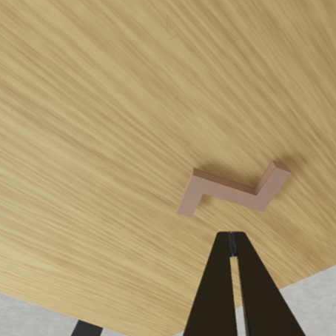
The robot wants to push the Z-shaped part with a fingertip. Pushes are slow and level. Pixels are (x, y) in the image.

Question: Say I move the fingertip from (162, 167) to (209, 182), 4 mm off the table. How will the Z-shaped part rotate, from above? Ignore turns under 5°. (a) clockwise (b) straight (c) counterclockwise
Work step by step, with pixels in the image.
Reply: In the image, it goes mostly right.
The center of mass is at (229, 190).
The push's line passes through the center of mass.
Pushing right, through the center of mass, slides it with almost no turn.
Answer: b
